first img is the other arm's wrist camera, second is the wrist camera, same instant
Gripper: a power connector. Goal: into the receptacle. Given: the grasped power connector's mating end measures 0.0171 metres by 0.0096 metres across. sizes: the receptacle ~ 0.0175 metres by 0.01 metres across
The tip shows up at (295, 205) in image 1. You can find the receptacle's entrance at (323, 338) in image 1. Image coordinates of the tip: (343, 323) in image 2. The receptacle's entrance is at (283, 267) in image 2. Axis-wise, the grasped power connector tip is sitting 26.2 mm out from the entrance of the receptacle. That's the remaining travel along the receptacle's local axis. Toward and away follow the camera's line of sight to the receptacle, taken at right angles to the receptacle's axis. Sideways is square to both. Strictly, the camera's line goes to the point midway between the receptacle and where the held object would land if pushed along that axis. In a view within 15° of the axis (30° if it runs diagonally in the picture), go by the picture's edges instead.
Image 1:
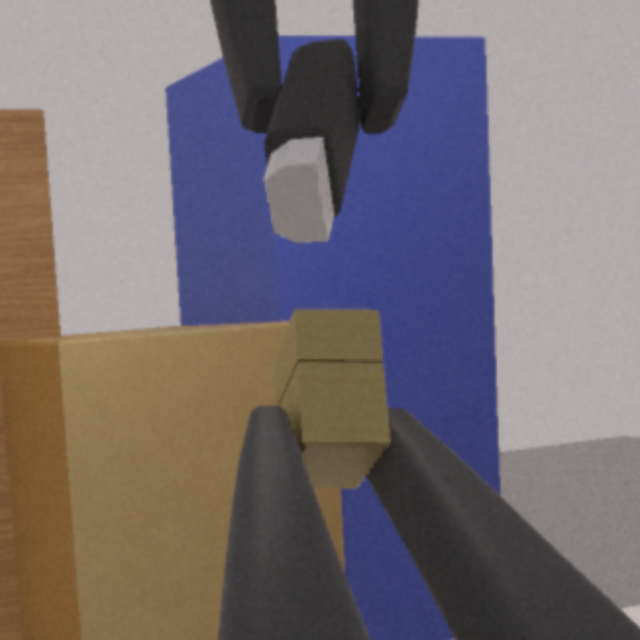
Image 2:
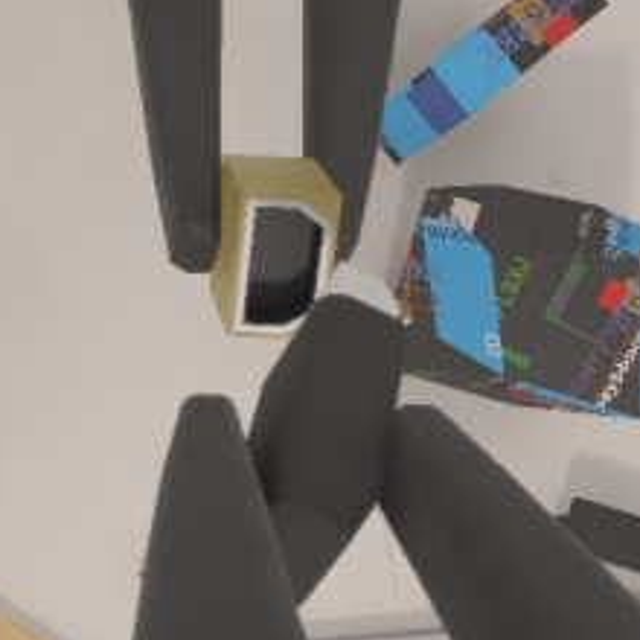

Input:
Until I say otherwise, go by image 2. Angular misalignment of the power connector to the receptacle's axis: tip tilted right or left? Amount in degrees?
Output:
24 degrees right
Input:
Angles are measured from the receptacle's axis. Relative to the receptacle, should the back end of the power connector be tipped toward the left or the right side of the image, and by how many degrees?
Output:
Toward the right side, 24 degrees
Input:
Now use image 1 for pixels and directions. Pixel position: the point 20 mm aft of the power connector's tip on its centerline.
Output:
(312, 142)
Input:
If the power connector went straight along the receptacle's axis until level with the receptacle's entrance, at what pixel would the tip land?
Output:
(303, 336)
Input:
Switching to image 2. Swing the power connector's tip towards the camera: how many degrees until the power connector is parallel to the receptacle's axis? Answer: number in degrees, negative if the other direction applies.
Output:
-8
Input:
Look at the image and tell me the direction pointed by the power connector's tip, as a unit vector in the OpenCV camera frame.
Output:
[0.32, -0.62, 0.72]
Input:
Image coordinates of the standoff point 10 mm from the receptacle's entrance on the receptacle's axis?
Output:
(294, 288)
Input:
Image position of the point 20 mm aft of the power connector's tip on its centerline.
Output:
(319, 421)
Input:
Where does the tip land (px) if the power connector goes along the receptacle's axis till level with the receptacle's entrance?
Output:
(309, 264)
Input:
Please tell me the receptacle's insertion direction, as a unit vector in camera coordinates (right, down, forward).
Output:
[0.04, -0.37, 0.93]
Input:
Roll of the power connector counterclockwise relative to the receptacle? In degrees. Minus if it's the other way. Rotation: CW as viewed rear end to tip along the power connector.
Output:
-19
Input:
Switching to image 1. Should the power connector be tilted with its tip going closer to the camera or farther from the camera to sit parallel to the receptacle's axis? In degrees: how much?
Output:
22 degrees farther
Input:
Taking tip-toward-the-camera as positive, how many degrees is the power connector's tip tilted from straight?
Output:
22 degrees
